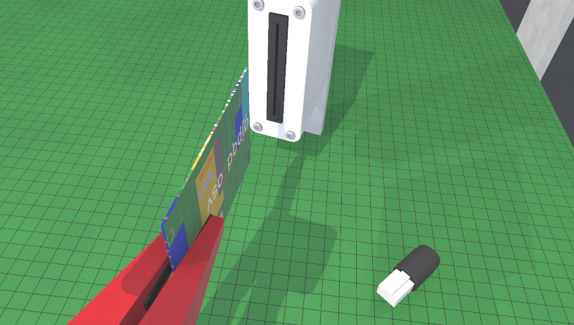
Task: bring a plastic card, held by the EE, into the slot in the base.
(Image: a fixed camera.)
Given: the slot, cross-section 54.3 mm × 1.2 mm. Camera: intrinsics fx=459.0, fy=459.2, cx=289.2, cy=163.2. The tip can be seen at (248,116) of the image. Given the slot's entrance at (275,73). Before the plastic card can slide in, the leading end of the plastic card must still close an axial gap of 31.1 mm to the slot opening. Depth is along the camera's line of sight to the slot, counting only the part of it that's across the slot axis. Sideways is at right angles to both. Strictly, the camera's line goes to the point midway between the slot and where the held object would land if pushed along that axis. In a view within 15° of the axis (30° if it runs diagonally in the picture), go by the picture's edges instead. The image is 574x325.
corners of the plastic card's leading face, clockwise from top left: (246,69), (248,69), (251,156), (249,156)
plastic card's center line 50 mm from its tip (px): (211,196)
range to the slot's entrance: 23.4 cm
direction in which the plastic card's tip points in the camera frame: [0.22, -0.69, 0.69]
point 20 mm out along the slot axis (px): (261,96)
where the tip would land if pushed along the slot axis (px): (271,80)
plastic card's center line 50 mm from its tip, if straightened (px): (200,192)
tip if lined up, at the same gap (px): (253,109)

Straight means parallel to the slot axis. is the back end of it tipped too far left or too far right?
right

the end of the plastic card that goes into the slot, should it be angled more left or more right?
right

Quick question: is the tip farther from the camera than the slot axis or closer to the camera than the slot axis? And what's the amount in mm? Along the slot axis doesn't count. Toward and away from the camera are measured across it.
farther, 5 mm
